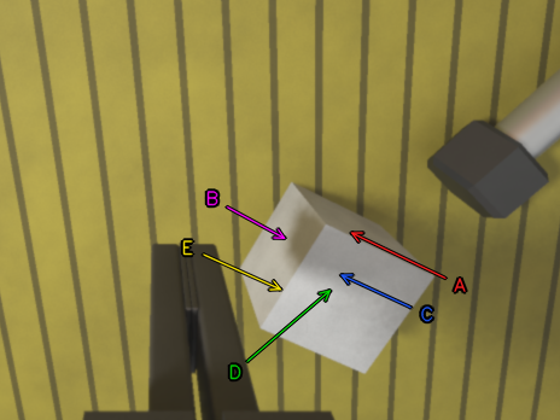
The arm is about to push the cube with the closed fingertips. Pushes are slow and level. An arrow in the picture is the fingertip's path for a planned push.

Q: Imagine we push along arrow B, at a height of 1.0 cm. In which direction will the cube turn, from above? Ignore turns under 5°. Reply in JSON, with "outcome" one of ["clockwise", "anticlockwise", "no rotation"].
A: {"outcome": "no rotation"}
